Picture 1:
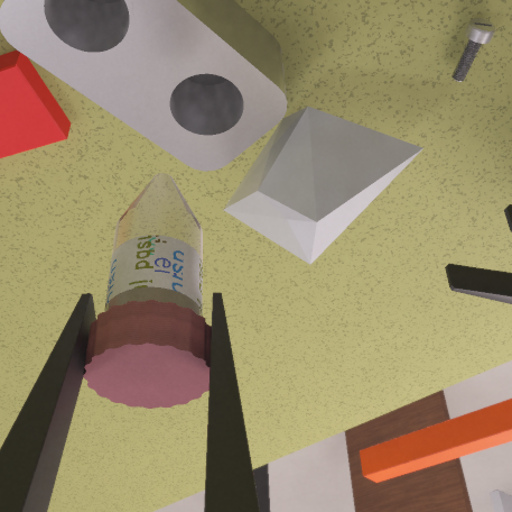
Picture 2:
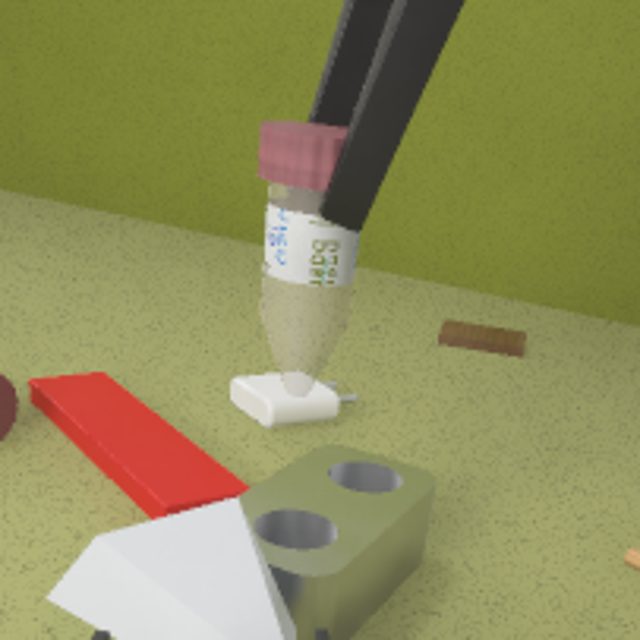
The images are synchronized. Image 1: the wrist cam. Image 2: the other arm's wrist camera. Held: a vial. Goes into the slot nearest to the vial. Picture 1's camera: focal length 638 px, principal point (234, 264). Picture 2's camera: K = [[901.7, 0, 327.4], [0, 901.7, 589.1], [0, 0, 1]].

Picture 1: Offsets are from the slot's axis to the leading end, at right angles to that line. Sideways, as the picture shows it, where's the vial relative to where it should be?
Too far left
